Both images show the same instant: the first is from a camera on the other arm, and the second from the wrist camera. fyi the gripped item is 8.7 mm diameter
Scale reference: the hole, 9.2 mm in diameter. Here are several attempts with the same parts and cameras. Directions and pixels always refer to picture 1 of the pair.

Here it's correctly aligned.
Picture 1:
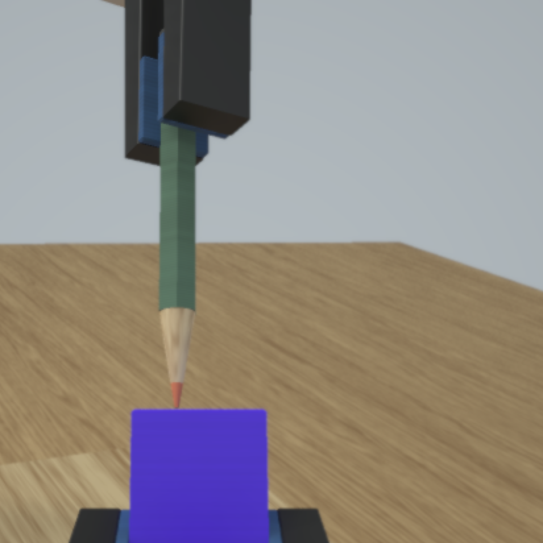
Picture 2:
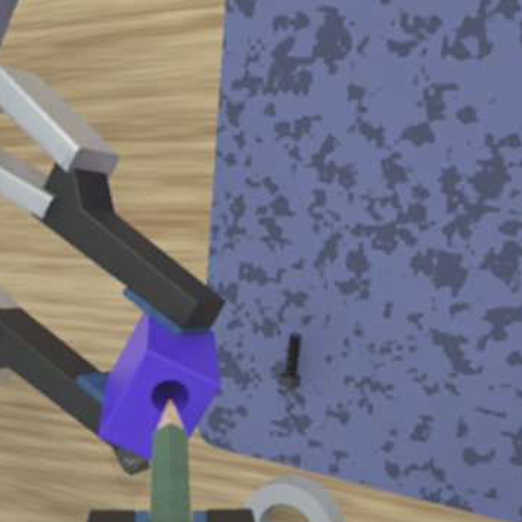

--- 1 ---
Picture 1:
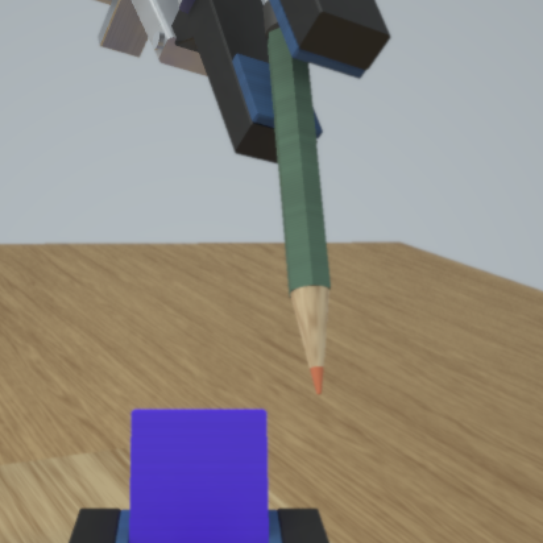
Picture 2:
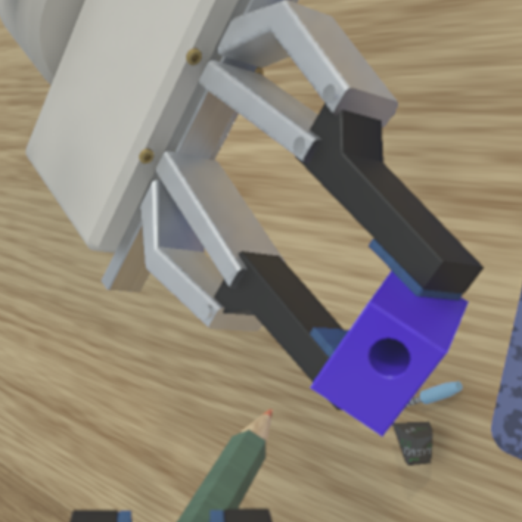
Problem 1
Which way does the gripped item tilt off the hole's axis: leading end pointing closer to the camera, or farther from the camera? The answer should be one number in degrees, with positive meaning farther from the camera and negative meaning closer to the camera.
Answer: -3

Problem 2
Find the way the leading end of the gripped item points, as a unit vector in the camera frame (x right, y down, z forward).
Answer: [0.05, 0.97, -0.25]

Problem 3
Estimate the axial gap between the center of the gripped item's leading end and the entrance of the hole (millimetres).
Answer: 2.1

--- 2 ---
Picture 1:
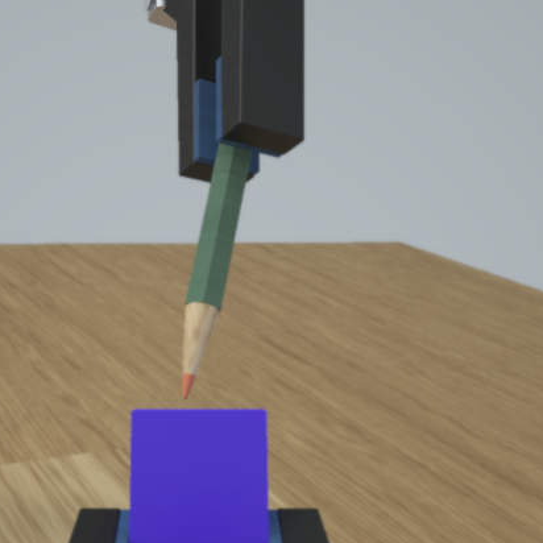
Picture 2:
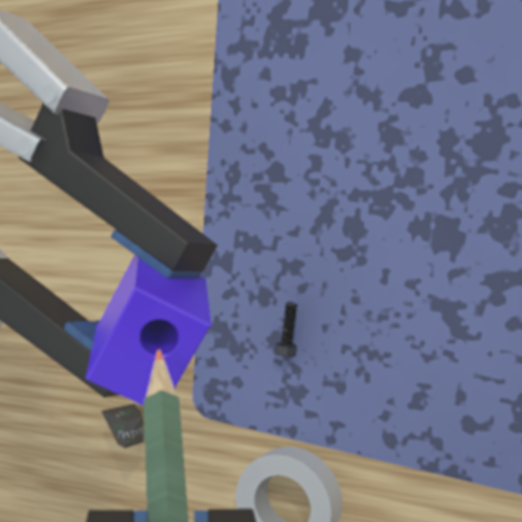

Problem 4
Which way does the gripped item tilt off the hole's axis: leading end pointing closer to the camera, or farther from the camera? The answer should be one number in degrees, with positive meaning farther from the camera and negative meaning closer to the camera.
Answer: -8

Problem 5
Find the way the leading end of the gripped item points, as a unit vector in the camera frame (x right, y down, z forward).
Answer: [-0.18, 0.93, -0.33]

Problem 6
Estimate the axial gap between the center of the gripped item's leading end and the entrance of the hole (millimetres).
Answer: 4.1

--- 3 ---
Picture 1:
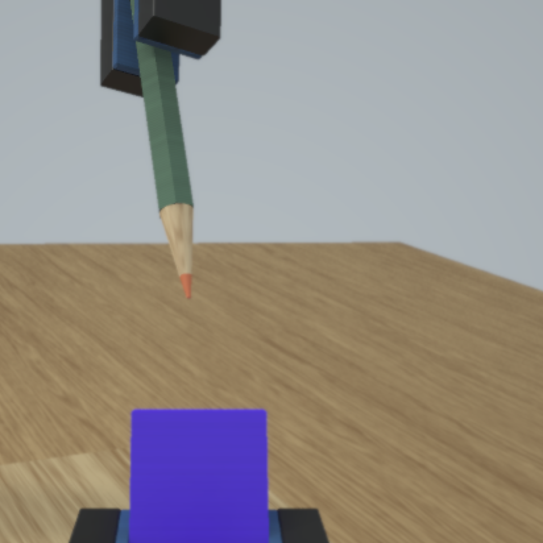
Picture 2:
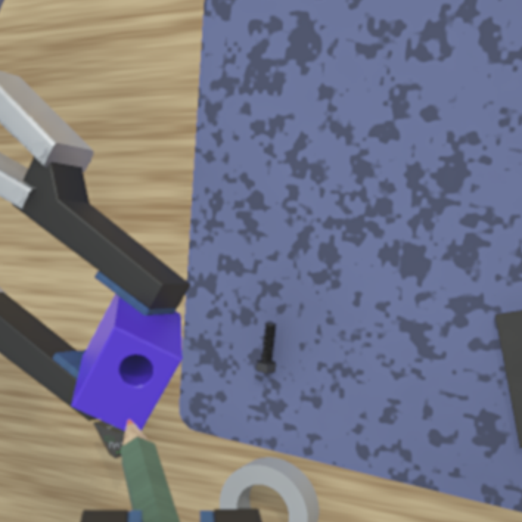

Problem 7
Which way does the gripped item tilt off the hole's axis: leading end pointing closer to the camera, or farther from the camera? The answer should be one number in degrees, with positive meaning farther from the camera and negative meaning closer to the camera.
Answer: -5

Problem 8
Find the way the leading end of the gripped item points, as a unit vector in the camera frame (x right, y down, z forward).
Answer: [0.14, 0.95, -0.28]

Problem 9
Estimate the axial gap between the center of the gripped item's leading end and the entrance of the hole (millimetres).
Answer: 25.4
